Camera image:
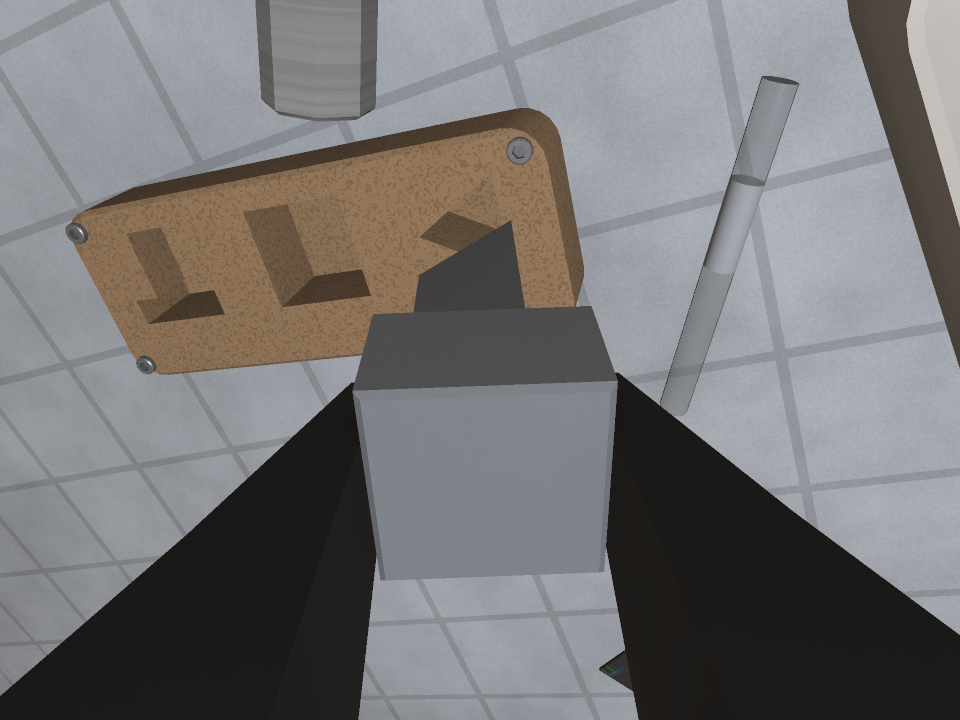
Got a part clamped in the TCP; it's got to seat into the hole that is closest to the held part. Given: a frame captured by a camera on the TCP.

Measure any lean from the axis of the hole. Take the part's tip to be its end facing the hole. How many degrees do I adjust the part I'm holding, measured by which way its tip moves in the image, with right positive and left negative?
14°

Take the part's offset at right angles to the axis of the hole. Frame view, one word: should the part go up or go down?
up

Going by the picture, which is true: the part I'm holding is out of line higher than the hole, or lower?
lower

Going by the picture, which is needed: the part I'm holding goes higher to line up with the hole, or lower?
higher

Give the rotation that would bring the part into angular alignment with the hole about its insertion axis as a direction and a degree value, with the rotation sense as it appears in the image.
anticlockwise 12 deg

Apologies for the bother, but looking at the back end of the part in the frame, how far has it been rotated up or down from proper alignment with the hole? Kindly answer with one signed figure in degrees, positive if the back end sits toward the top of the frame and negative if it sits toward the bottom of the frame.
+2°

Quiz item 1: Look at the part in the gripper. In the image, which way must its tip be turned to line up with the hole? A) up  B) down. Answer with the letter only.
A

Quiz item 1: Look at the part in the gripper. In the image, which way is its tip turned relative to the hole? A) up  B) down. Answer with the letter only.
B

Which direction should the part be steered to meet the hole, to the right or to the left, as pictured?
It should be steered to the left.
